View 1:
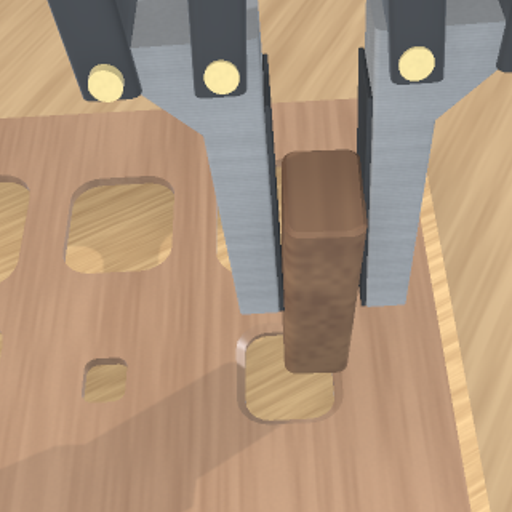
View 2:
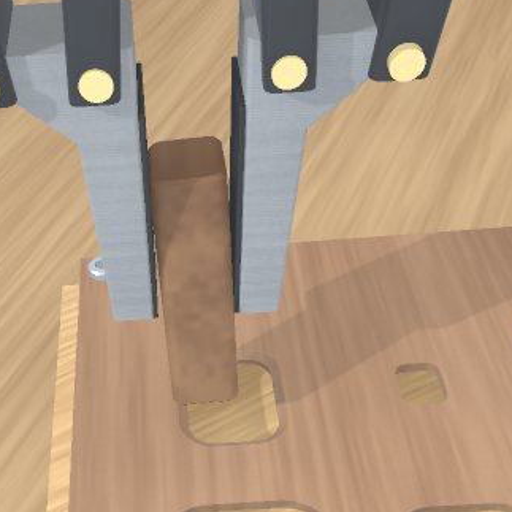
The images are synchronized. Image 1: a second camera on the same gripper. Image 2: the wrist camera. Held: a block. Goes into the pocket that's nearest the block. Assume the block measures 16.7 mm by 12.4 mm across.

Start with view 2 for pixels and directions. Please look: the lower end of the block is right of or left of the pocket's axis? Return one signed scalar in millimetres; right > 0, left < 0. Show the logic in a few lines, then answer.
Leading end at (203, 377), pocket at (231, 395)
Gap along the axis ≈ 8.0 mm
Pushed straight in, it lands at (204, 405)
Its miss has a component of 26.4 px left
Scale that way ≈ 4.97 px/mm
Offset = 26.4 / 4.97 = 5.3 mm
So: -5.3

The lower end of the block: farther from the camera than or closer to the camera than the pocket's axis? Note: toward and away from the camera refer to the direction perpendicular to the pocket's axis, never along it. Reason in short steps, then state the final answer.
View 2: leading end at (203, 377), pocket at (231, 395)
View 1: leading end at (314, 337), pocket at (288, 370)
Let g be the gap along the axis, d the offset away from view 2's camera, and s the offset to the right in view 2
s ≈ -5.3 mm
In view 2 it looks 3.6 mm out along the axis: 0.67 g + 0.74 d + 0.02 s = 3.6
In view 1 it looks 6.4 mm out along the axis: 0.58 g - 0.81 d + 0.05 s = 6.4
Solving: g = 8.2 mm, d = -2.4 mm
So: closer

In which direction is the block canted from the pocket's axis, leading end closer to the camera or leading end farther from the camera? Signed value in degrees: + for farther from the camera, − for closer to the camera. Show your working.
If it were straight, the block would be seen about 44° from end-on
It's seen about 52° from end-on
Its upper end leans 52 - 44 = 8° farther from the camera, so its leading end points closer to the camera
So: -8

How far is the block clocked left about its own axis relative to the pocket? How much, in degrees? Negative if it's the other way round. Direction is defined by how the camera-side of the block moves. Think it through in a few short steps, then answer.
Across its leading end, its midline runs from (175, 380) to (232, 375)
Matched to the pocket, that would run from (175, 380) to (232, 375)
So it's rolled about 0°
So: 0

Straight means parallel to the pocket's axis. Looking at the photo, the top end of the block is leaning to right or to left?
left

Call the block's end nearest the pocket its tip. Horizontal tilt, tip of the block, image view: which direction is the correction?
Left
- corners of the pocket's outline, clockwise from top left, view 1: (244, 330), (328, 326), (336, 414), (245, 418)
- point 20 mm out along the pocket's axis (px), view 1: (285, 307)
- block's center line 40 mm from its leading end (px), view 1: (322, 210)
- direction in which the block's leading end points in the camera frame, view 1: [0.01, 0.43, 0.90]
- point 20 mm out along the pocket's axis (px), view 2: (230, 322)
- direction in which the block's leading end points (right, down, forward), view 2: [0.11, 0.76, 0.64]
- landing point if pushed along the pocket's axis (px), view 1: (314, 361)

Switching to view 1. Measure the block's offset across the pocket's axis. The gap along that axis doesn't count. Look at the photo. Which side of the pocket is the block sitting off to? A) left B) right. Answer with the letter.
B

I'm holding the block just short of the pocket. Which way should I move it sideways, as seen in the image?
Left.

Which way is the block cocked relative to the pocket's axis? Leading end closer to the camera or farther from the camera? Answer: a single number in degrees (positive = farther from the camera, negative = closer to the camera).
8

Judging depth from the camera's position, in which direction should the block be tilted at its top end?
Away from the camera's position
